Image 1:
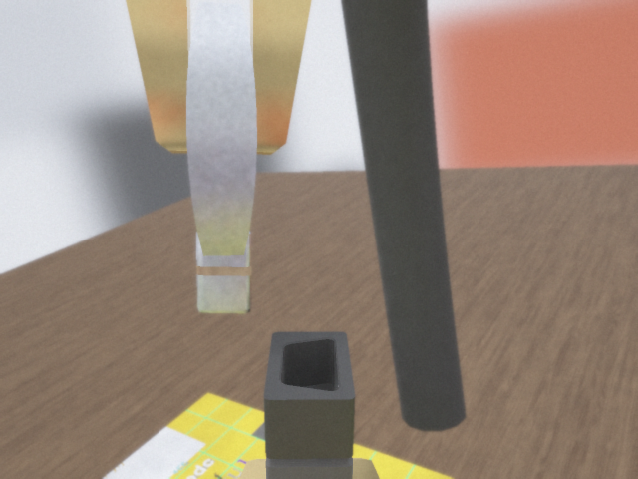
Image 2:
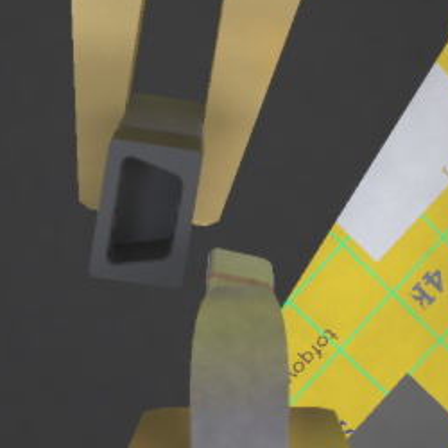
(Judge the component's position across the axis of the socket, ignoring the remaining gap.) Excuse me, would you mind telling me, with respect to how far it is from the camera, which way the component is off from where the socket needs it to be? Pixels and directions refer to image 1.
Too far from the camera

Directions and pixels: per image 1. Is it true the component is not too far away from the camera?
No

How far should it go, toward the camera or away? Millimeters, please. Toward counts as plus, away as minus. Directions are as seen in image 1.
+7.4 mm

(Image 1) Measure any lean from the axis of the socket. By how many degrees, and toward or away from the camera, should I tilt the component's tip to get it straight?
13 degrees, away from the camera.

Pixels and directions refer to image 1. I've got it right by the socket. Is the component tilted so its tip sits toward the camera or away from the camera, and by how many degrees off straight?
Tip toward the camera, 13°

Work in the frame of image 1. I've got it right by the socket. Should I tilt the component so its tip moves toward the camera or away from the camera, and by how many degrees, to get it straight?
Tip away from the camera, 13°

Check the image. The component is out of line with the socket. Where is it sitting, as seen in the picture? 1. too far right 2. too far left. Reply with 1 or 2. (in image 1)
2

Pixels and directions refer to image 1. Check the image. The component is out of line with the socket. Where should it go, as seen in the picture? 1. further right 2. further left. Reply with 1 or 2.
1

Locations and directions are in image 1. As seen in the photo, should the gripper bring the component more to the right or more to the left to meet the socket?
It should bring it more to the right.
